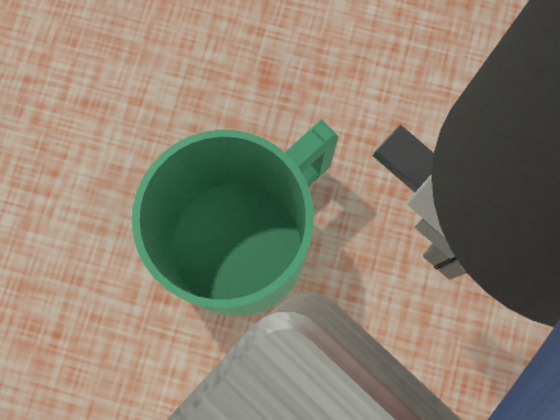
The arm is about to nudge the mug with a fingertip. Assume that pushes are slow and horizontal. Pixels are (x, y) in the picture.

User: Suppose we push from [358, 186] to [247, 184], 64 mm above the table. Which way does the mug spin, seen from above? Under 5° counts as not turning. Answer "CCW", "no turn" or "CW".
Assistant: CCW
